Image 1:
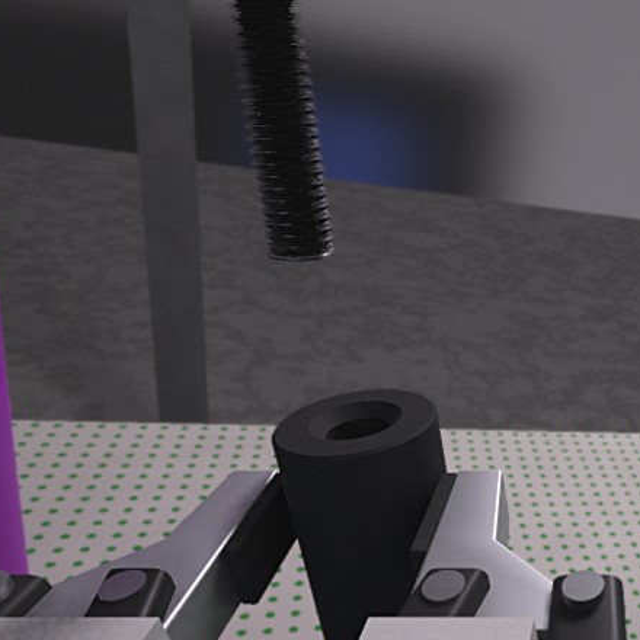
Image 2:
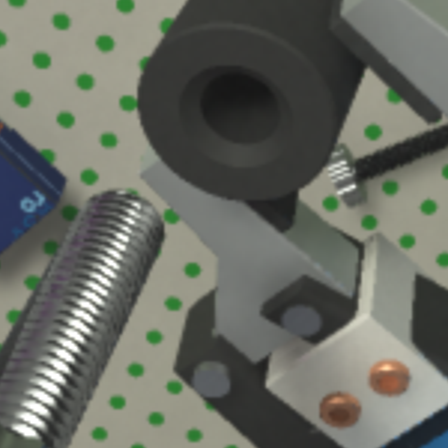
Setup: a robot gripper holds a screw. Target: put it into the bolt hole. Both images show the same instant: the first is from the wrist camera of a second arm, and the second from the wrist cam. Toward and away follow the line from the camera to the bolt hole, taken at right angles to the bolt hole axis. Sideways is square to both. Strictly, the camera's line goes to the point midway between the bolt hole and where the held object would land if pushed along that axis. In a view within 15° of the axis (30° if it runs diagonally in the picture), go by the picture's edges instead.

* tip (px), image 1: (302, 254)
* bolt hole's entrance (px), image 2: (236, 117)
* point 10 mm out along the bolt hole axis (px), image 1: (340, 349)
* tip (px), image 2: (122, 225)
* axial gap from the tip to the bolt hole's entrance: 21 mm
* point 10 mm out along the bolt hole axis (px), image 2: (210, 166)
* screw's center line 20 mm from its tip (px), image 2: (58, 348)
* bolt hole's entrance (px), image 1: (356, 419)
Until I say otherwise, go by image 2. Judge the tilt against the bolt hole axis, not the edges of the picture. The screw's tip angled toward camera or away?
away
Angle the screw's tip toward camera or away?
toward
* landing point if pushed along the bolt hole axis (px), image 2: (186, 114)
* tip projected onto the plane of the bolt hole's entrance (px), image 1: (336, 409)
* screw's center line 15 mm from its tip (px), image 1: (283, 129)
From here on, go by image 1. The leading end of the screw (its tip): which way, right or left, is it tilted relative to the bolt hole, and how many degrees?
Left, 4°
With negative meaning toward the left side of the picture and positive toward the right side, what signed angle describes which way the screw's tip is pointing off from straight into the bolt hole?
-4°
